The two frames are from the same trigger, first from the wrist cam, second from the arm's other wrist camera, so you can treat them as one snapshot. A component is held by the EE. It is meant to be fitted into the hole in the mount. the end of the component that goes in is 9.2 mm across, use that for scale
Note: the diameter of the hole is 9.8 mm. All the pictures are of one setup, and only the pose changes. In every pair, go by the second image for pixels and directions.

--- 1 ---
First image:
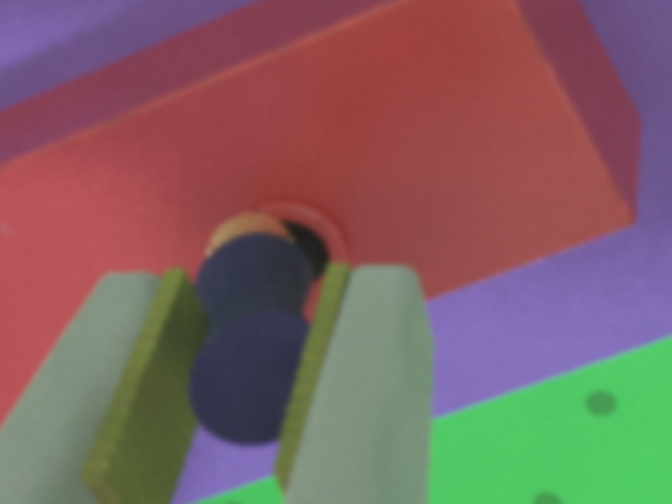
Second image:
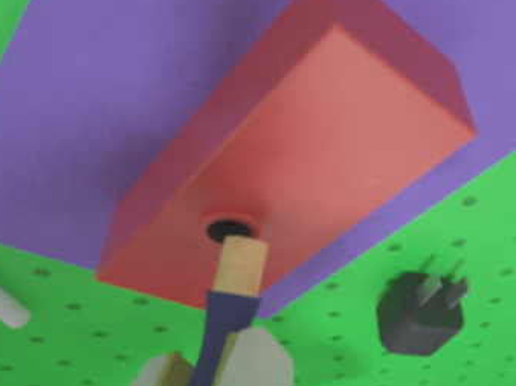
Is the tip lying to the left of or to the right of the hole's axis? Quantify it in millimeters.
right, 4 mm

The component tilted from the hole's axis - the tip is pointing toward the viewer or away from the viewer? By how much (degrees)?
toward, 28 degrees
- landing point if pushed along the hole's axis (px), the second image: [248, 232]
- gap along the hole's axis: 2 mm

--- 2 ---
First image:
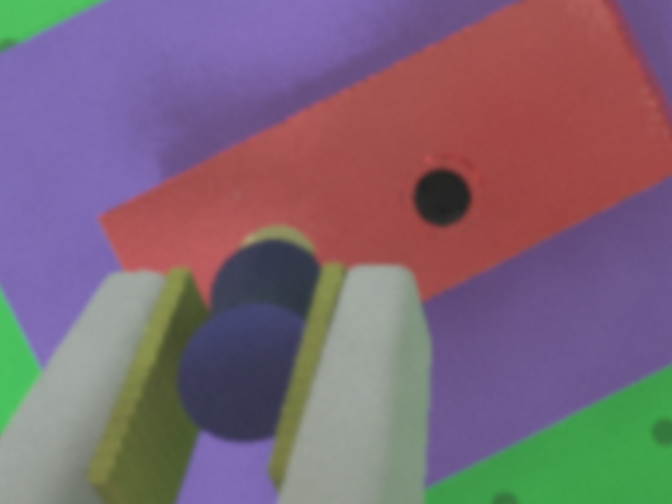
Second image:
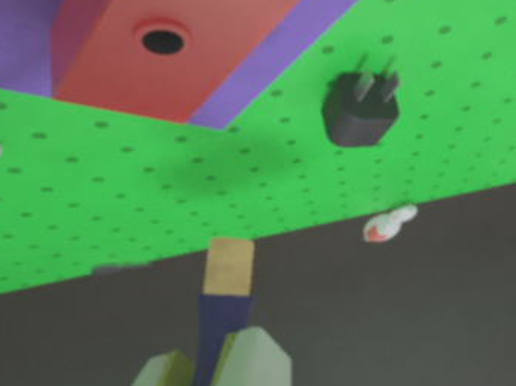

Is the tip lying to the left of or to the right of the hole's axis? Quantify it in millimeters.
right, 9 mm

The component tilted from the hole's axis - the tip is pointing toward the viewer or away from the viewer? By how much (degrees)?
toward, 10 degrees
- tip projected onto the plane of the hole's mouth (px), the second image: [202, 39]
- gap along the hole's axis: 54 mm

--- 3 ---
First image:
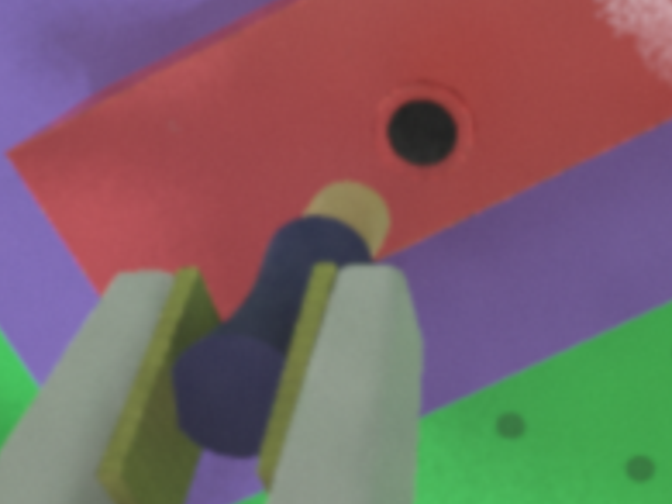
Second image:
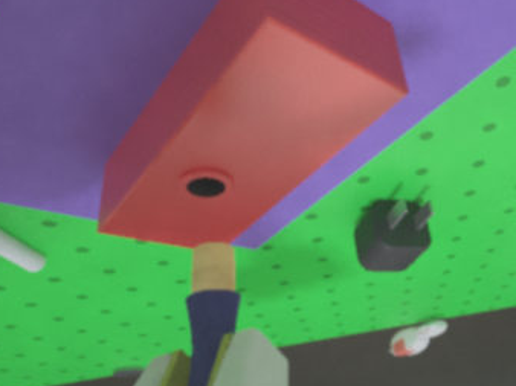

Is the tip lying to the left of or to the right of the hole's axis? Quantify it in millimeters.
right, 2 mm

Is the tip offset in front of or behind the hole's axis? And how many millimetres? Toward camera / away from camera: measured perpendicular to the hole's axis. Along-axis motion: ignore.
in front, 5 mm

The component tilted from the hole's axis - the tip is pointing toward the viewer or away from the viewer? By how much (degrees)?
0 degrees
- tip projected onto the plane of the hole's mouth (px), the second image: [213, 178]
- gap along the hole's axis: 20 mm

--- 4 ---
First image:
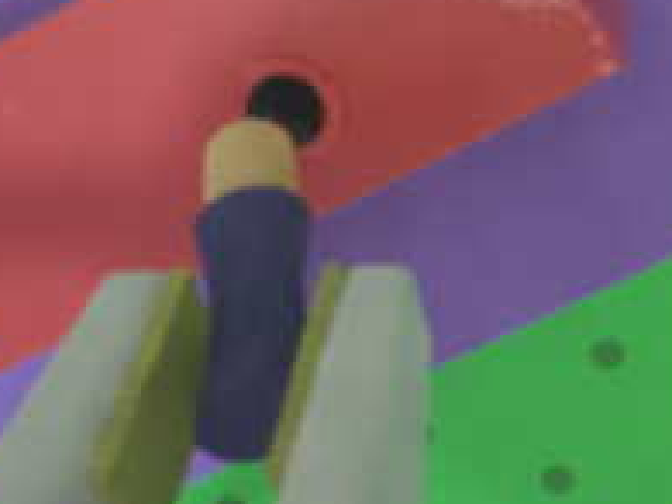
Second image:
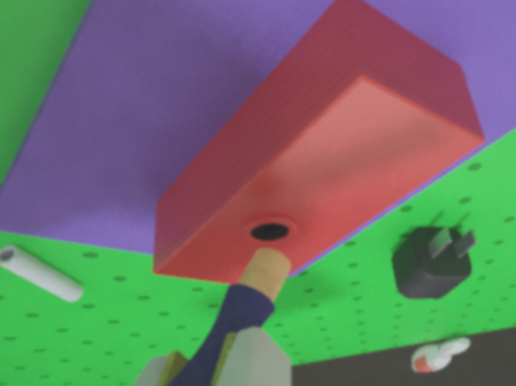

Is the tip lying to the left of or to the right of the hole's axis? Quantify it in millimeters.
0 mm

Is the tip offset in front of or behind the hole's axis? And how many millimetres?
in front, 2 mm

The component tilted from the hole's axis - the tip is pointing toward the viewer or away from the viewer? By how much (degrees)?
away, 10 degrees
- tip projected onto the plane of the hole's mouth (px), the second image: [271, 228]
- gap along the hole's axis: 9 mm
